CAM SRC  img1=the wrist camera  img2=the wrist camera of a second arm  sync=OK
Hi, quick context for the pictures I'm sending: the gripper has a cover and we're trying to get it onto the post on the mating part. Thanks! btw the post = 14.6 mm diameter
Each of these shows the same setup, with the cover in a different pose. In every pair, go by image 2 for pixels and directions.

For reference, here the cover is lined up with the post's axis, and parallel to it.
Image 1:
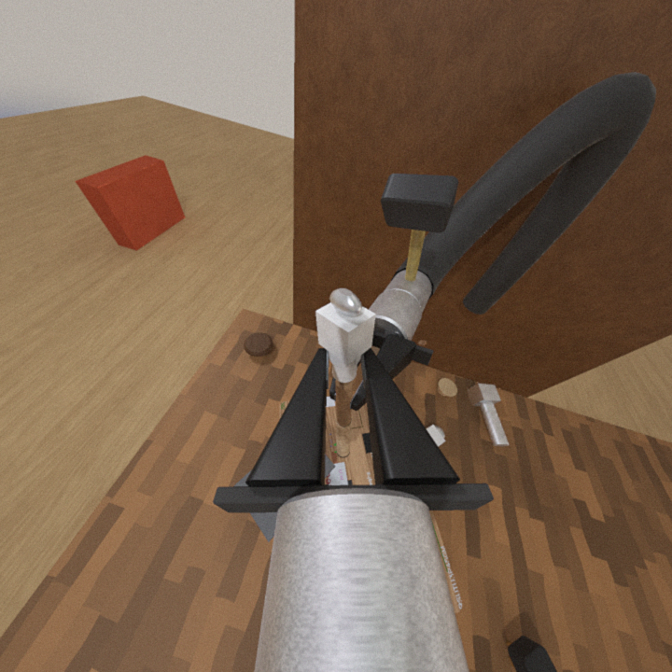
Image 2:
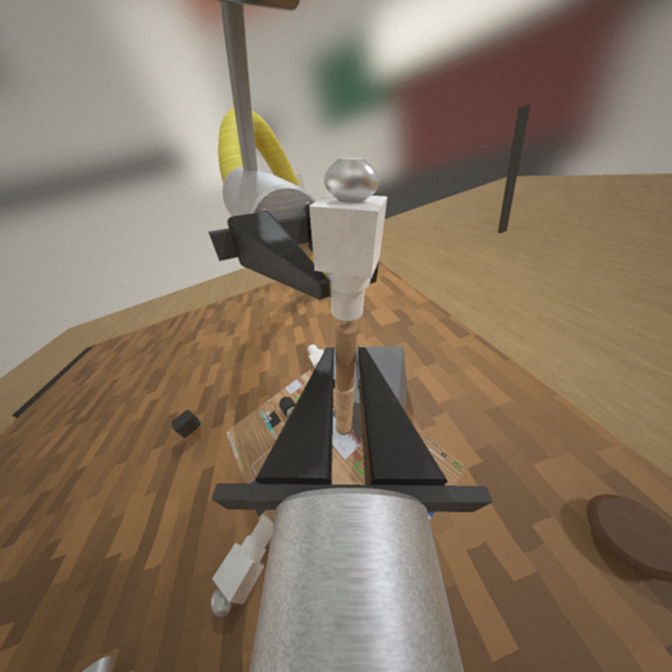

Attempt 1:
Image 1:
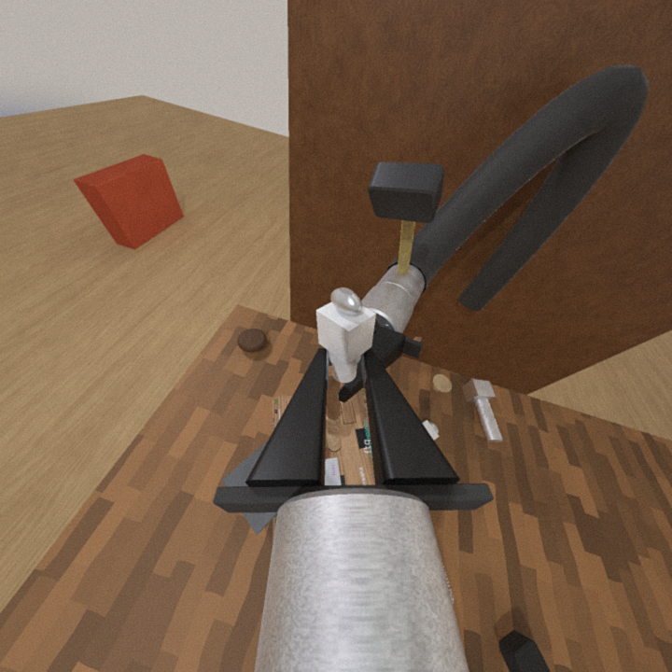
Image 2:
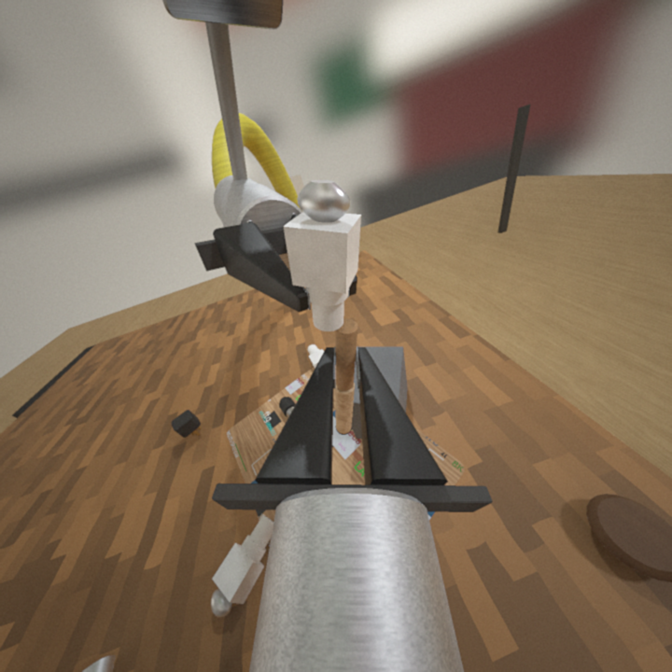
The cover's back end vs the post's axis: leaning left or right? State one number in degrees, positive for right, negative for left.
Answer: 0
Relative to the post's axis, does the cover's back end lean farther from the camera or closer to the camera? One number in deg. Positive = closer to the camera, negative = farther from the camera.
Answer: 1

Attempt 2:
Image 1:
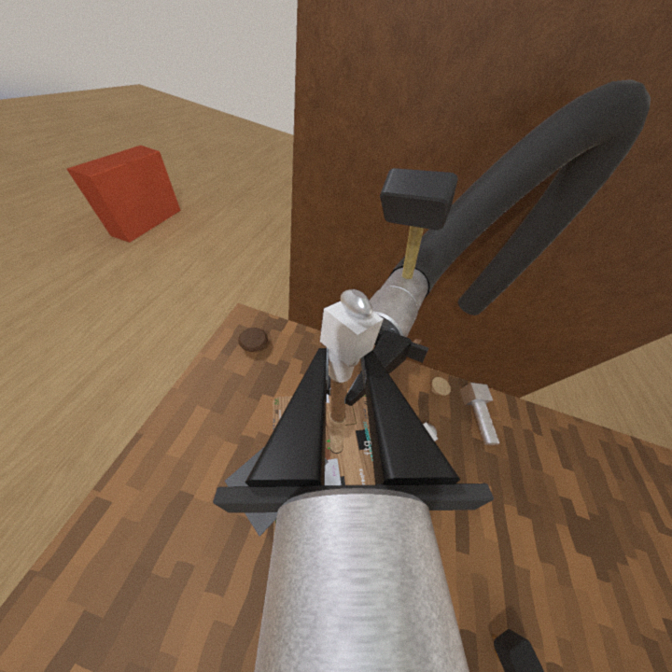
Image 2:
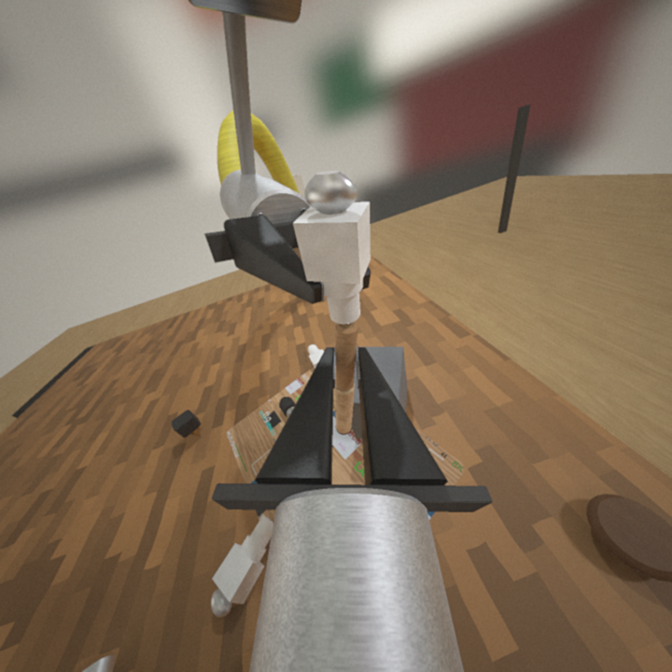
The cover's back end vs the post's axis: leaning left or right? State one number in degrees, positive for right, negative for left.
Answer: -6
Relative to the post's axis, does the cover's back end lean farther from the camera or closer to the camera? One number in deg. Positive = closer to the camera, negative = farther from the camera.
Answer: 3

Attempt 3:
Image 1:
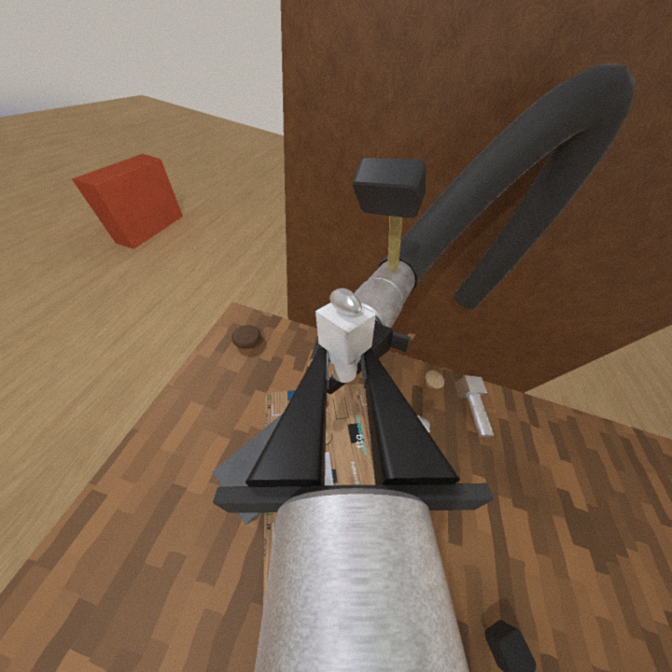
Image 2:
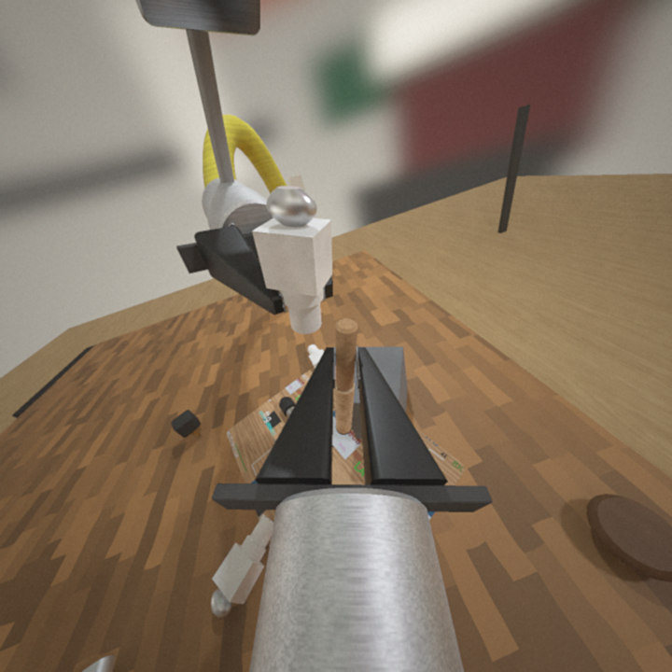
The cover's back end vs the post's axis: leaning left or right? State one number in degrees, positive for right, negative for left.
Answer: 0
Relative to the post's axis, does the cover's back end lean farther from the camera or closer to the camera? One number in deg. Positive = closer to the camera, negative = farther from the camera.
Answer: 0
